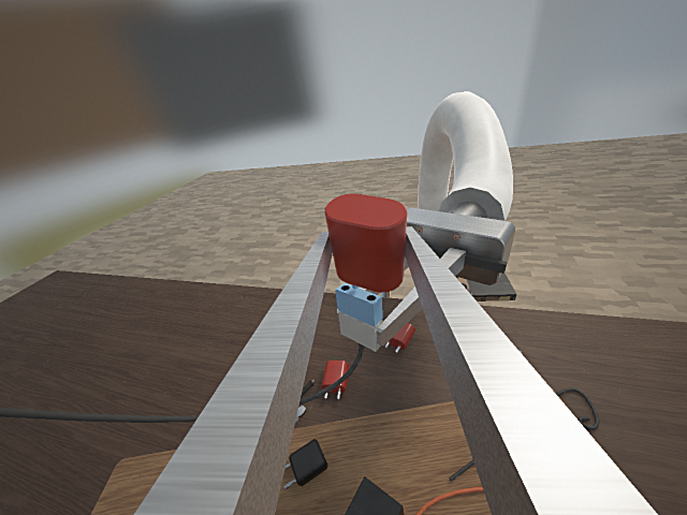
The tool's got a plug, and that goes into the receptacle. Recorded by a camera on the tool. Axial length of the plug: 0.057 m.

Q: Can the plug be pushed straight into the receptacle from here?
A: Not yet. Tilt the plug's back end 15° further from the camera, pivoting on its tip. Twist it 10° clockwise, as seen from its back end. Shift the plug 7.5 mm to the left and 1.2 mm further from the camera. Then guide it straight in.
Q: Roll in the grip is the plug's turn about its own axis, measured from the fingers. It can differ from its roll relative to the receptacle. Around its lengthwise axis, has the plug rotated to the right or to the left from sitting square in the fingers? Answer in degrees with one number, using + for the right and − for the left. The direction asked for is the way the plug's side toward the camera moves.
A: -25
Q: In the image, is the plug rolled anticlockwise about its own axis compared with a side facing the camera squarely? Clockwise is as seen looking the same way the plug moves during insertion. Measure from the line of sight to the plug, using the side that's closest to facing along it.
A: no
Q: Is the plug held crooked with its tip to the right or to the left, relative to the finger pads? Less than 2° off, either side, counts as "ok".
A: ok
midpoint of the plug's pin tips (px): (370, 291)
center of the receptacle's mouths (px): (357, 292)
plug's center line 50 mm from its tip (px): (365, 221)
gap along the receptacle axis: 1.5 mm
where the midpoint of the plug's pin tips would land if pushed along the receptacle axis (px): (370, 293)
